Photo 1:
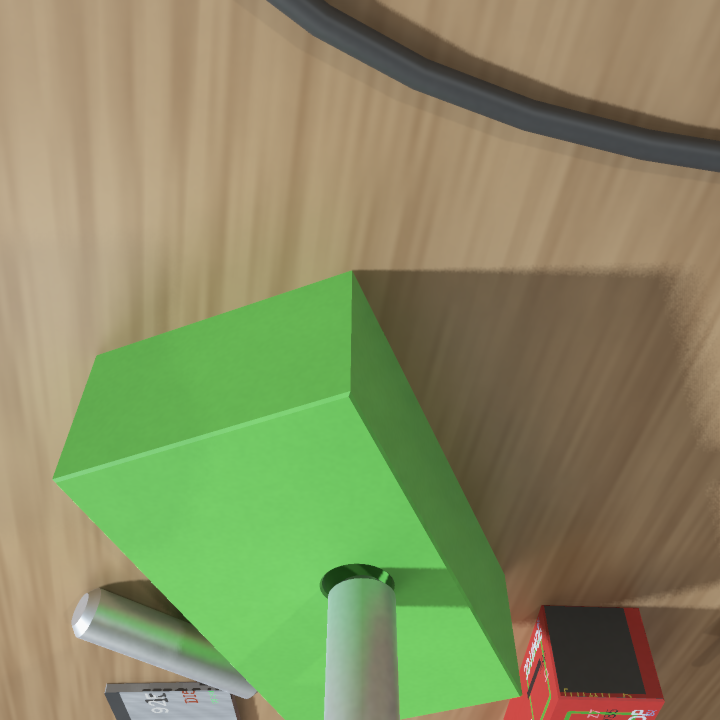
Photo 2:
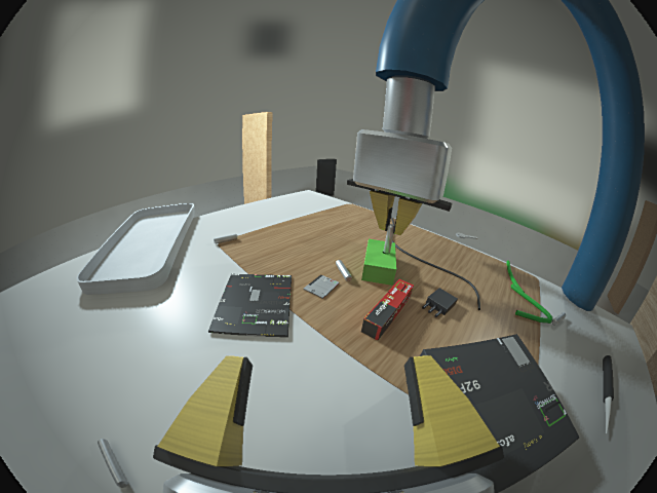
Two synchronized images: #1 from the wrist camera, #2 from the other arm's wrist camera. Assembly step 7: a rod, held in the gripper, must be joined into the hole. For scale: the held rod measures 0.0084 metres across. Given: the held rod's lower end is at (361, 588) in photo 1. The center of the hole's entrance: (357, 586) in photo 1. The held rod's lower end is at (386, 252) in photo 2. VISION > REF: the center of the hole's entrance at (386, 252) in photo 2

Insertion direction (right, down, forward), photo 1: [0.00, -0.66, 0.76]
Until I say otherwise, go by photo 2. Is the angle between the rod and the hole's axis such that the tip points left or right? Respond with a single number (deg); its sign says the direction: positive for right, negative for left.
0
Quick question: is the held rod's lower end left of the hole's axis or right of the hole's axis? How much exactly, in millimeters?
1 mm right
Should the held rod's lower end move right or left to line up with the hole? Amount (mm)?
1 mm left
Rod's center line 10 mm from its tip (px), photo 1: (361, 661)
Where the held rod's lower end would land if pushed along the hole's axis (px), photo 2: (386, 252)
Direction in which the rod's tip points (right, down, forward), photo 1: [0.00, -0.66, 0.76]
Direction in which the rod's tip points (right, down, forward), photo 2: [-0.07, 0.88, 0.46]
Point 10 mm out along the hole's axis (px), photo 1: (356, 659)
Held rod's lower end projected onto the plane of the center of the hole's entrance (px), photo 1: (361, 587)
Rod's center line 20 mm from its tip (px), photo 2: (389, 237)
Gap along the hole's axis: 0 mm
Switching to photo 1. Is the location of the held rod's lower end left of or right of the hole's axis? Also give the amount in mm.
1 mm right
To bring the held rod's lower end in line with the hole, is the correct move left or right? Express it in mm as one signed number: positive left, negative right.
+1
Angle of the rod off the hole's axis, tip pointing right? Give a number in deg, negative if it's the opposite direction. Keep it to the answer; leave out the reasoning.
0
